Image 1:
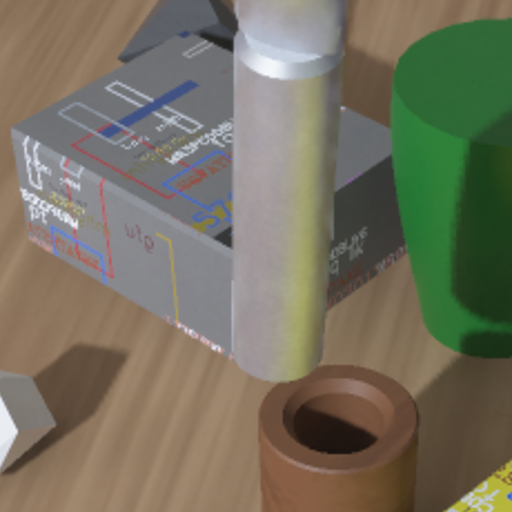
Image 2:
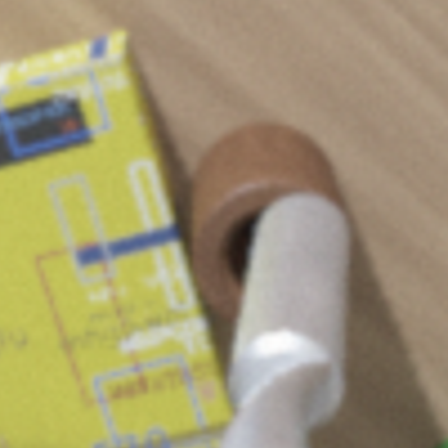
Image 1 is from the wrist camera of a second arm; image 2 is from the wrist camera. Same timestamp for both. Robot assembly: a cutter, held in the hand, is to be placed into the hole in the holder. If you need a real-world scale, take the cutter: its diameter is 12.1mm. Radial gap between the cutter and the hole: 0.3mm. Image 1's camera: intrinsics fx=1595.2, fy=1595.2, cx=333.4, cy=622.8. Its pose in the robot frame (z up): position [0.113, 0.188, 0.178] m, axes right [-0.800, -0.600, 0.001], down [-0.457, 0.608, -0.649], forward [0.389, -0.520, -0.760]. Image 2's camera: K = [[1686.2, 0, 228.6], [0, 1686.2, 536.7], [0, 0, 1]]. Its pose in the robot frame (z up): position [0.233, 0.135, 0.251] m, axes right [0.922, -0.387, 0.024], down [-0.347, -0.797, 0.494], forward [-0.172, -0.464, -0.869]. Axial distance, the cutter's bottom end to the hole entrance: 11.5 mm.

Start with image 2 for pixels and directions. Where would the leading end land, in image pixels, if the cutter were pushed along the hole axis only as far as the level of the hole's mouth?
(298, 207)
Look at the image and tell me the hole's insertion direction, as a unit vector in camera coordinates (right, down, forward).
[-0.02, -0.49, 0.87]
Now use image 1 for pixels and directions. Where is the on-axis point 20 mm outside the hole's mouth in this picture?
(339, 299)
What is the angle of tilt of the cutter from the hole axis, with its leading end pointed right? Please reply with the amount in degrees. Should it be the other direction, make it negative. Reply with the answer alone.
-3.1
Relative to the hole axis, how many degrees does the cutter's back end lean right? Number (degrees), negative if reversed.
3.1
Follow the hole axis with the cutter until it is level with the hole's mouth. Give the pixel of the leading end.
(279, 419)
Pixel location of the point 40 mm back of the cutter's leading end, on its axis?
(287, 99)
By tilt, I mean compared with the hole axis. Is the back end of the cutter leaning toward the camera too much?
Yes
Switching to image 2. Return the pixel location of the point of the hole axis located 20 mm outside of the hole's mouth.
(280, 315)
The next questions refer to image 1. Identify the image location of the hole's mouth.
(338, 415)
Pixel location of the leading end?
(277, 355)
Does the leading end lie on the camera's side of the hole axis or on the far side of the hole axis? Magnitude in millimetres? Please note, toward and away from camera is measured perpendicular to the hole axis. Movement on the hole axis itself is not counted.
Camera's side, 1 mm
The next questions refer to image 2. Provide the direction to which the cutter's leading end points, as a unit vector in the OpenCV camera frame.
[0.08, -0.50, 0.86]
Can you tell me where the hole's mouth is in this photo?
(273, 260)
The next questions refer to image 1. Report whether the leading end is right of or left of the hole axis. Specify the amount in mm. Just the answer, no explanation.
Left, 8 mm
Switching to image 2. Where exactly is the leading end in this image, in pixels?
(303, 236)
